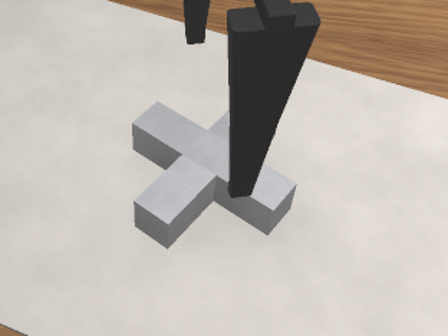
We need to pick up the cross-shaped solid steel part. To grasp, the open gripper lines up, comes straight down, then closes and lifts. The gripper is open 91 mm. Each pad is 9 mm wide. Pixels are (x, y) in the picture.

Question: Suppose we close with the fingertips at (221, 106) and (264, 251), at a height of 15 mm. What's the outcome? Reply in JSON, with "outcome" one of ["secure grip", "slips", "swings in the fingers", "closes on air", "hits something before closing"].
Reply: {"outcome": "secure grip"}
